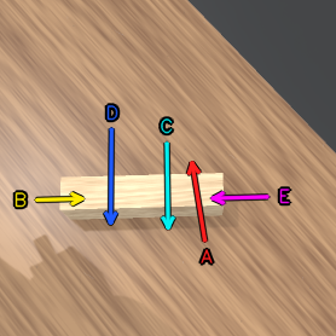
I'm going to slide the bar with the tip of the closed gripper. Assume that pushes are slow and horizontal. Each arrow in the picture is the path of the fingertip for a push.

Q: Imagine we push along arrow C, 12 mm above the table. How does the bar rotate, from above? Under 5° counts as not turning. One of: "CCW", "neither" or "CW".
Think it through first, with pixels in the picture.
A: The push goes from [166, 143] to [168, 227].
In the picture, it goes mostly down.
The center of mass is at [144, 197].
The push's line passes right of the center of mass.
Pushing down, right of the center of mass, turns it clockwise.
Answer: CW
